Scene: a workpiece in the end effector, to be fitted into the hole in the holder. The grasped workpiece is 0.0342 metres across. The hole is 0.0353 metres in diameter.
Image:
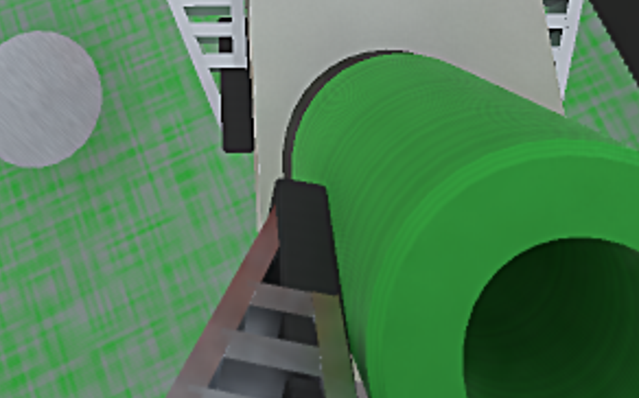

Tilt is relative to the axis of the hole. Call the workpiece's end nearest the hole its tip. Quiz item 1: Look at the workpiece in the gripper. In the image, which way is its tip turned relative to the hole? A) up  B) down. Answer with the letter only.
A
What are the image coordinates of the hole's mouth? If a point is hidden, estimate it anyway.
(399, 169)
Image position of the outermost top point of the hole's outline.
(387, 50)
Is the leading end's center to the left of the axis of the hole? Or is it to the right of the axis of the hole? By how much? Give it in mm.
0.5 mm right
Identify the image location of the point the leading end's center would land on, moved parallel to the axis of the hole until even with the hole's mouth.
(403, 170)
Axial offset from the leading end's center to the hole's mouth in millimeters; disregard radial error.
Can't tell exactly when looking along the axis: about 1 to 14 mm. A look from the side would settle it.
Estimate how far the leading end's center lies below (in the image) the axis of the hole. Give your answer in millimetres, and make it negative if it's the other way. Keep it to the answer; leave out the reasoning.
0.1
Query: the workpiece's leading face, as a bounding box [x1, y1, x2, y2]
[292, 54, 528, 296]
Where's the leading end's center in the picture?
(408, 172)
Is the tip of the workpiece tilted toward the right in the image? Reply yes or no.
no
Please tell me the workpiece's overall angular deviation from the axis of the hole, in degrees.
12
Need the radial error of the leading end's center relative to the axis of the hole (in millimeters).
0.5
